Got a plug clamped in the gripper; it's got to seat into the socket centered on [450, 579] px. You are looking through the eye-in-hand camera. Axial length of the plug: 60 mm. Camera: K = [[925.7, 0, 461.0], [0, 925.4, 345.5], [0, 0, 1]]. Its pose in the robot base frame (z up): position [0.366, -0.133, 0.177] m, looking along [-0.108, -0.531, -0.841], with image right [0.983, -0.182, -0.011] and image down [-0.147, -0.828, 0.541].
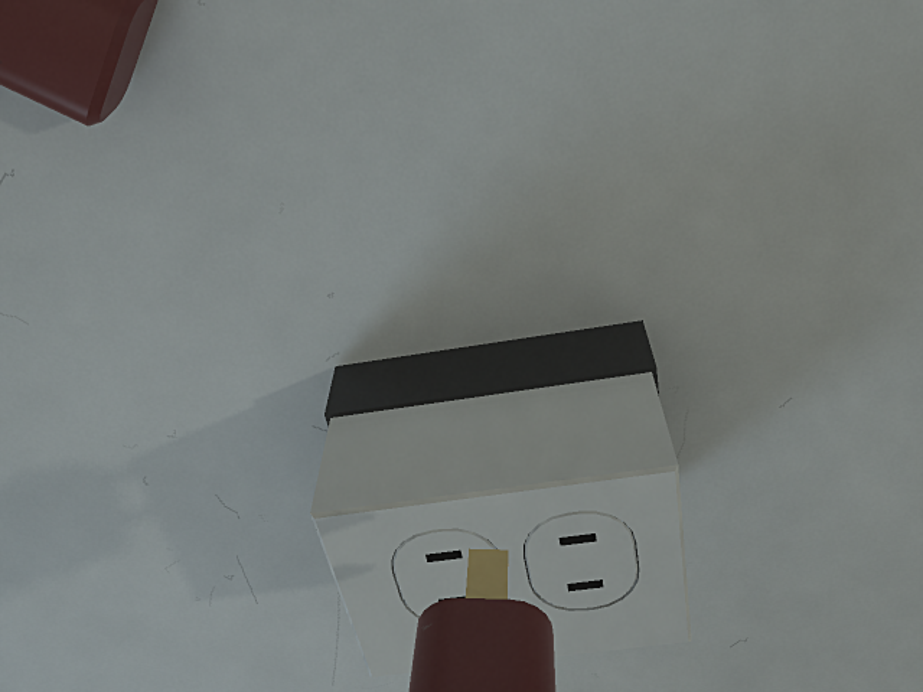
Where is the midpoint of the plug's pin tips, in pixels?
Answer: [488, 581]
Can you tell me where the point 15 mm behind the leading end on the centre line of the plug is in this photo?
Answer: [485, 651]
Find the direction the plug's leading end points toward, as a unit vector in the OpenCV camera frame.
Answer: [0.06, -0.48, 0.88]
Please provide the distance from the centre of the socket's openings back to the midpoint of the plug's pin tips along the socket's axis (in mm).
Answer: 21
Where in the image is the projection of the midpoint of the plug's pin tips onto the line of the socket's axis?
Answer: [447, 669]
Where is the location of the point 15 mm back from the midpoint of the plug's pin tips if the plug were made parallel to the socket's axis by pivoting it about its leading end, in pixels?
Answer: [490, 656]
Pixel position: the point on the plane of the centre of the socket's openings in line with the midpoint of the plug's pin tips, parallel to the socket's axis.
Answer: [487, 493]
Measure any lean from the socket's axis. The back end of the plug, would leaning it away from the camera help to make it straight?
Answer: Yes
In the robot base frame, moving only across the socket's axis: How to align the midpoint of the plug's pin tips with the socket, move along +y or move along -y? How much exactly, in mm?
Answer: 21 mm -y
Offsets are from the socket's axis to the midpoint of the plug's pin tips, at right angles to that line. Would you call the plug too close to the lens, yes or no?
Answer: Yes
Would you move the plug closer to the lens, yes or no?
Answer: No
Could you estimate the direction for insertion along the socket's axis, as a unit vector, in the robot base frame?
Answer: [0.00, 0.00, -1.00]
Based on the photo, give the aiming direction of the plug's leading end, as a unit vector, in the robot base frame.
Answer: [0.03, -0.08, -1.00]
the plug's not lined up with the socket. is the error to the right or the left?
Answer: to the right
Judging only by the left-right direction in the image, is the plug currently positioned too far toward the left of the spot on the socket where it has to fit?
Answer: No
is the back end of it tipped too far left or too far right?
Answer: left
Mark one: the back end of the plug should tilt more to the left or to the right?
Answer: right
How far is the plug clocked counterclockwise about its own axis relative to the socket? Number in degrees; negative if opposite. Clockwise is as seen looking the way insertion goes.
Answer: -9
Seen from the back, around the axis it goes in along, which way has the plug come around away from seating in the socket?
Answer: Clockwise
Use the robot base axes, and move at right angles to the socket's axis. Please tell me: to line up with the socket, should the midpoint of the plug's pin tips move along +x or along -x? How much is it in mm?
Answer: 11 mm -x
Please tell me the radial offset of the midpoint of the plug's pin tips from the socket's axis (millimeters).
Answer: 24
